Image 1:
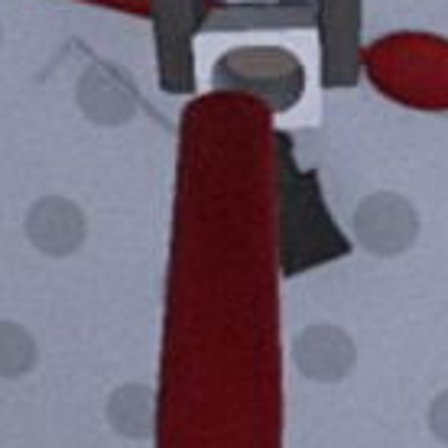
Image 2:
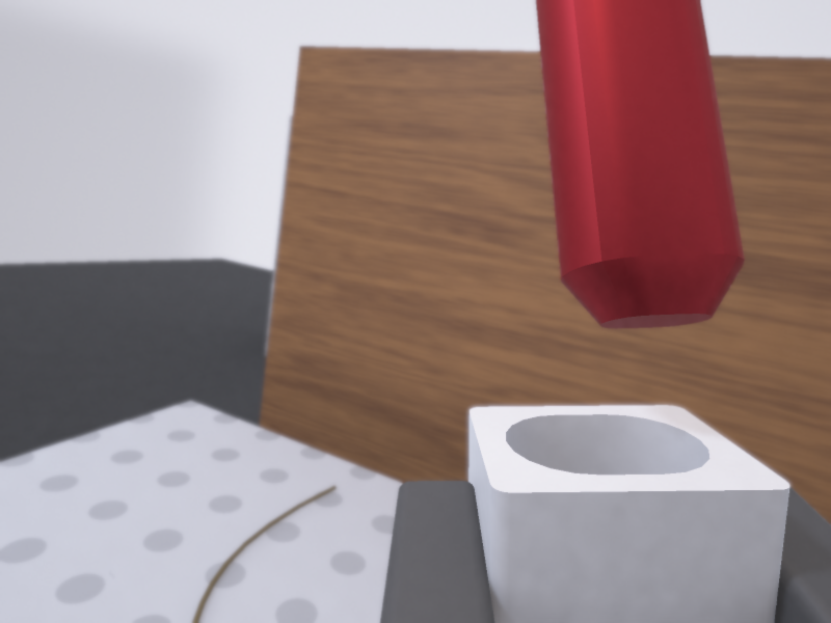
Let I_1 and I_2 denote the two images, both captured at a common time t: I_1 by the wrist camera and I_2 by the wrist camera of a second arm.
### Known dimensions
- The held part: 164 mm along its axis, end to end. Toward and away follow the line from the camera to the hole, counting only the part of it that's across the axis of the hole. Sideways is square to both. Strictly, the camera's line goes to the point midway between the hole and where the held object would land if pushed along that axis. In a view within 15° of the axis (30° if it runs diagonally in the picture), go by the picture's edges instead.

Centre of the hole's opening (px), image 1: (258, 80)
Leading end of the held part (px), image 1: (227, 106)
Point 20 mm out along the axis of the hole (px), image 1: (253, 105)
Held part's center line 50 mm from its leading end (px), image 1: (221, 340)
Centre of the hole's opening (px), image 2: (603, 440)
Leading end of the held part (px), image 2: (654, 321)
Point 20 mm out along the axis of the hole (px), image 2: (617, 178)
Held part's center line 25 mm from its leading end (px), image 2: (619, 47)
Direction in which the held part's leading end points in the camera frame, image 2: [0.03, 0.98, -0.22]
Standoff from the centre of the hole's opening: 9 mm
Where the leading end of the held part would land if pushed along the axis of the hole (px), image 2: (647, 429)
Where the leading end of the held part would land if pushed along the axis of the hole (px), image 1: (230, 95)
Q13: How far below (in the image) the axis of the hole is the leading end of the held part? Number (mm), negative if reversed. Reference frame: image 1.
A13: 2
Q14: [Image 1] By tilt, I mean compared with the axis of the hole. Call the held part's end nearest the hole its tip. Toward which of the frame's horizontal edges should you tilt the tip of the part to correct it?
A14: Toward the bottom edge
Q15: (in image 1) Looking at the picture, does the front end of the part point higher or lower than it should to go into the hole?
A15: higher
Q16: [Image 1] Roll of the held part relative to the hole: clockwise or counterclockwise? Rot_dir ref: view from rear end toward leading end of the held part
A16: Clockwise
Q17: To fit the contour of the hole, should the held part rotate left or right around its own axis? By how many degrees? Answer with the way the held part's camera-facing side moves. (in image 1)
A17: Left, 2 degrees
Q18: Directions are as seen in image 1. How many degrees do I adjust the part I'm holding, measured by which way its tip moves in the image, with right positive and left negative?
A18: 2°
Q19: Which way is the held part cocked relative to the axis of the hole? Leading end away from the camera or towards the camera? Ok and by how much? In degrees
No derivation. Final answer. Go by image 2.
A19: Towards, 20 degrees
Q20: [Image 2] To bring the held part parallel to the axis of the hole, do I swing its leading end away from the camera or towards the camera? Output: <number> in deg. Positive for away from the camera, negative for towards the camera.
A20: 20
